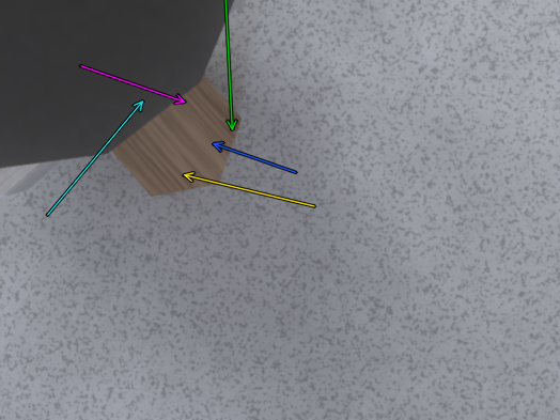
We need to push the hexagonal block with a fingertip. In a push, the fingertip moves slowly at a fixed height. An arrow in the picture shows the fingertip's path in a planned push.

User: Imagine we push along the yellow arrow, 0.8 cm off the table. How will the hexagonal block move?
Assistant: It slides, and turns clockwise by about 30° (seen from above).
